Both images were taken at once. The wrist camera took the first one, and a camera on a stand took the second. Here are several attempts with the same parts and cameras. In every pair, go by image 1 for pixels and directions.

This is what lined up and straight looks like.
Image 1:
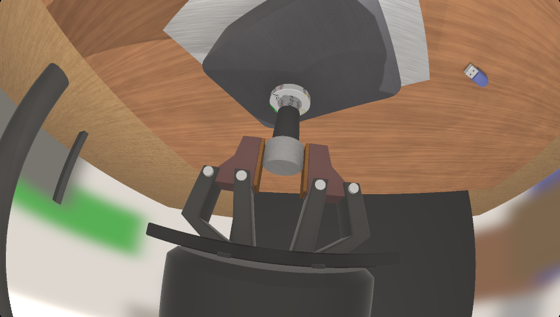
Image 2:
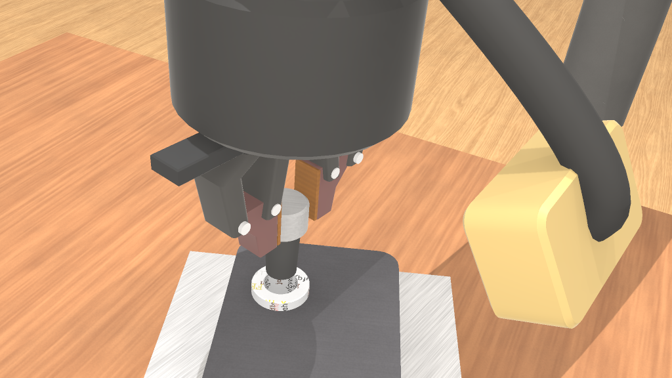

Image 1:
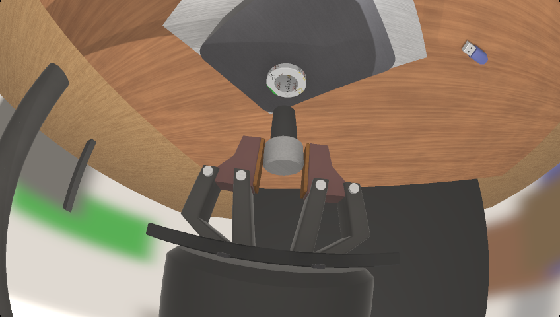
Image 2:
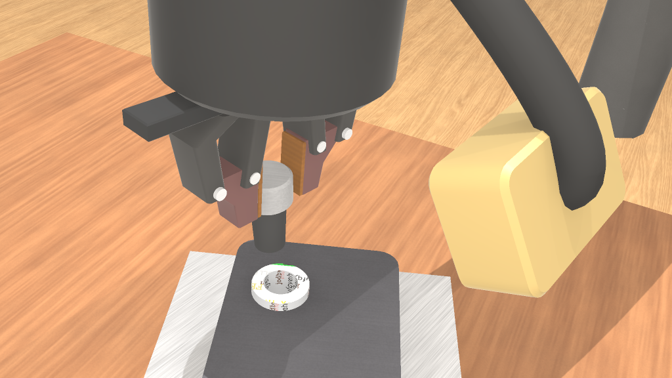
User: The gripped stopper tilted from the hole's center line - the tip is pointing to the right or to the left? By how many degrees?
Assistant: left, 4°
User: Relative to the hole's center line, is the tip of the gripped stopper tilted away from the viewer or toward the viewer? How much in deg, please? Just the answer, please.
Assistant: 0°
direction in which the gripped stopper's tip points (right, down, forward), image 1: [0.02, -0.88, 0.47]
